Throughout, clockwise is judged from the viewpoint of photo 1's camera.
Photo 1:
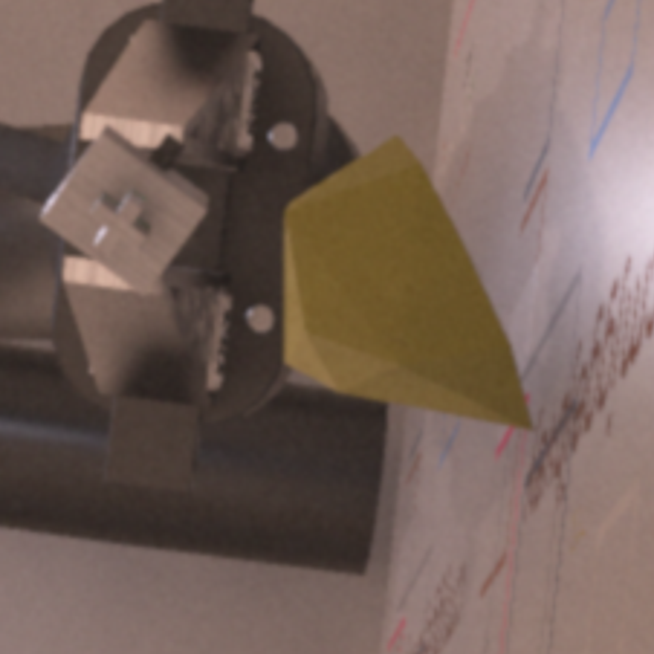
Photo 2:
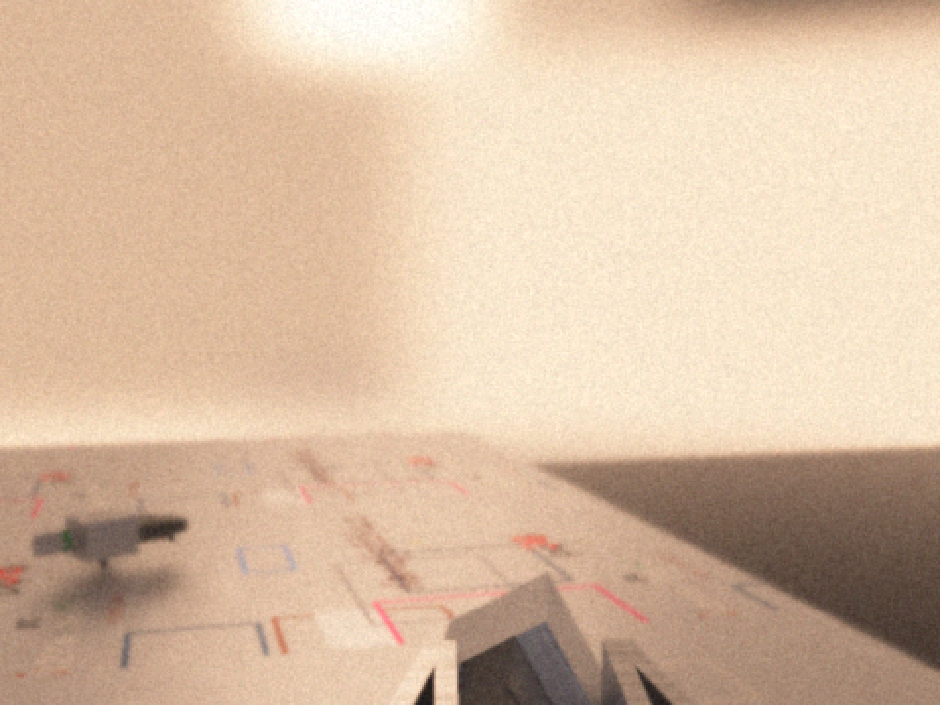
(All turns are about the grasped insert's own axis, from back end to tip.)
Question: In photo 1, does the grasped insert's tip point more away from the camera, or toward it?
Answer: toward
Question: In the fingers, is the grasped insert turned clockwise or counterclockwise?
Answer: clockwise
